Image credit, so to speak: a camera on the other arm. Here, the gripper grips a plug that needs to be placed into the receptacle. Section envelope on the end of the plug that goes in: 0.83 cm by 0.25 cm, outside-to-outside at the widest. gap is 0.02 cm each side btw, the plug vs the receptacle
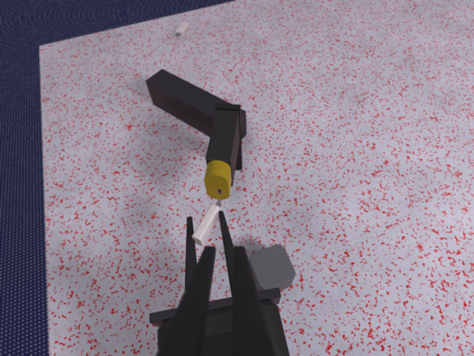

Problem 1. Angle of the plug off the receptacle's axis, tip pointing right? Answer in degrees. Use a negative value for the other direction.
19
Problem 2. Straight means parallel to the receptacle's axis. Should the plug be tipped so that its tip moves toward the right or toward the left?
Its tip should move toward the left.
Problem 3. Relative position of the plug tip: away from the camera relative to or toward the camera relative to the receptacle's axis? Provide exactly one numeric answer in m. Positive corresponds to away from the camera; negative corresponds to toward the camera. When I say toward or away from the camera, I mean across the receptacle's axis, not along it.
-0.0020
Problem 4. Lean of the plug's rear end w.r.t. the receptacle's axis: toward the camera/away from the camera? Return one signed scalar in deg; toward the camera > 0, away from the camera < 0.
-3
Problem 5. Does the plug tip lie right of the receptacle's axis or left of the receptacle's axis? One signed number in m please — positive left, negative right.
-0.0021
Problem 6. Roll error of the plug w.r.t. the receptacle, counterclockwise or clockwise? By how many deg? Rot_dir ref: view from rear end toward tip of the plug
Can't tell exactly from this view: probably between 37 degrees clockwise and 10 degrees counterclockwise. A closer look or another angle would help.
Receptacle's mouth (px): (219, 191)
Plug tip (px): (220, 201)
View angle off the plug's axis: 66 degrees
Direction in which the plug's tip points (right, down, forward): [0.43, -0.76, 0.49]
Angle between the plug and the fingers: 36 degrees
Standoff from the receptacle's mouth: 0.0108 m
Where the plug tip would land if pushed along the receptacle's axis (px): (222, 190)
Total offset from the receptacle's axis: 0.0029 m
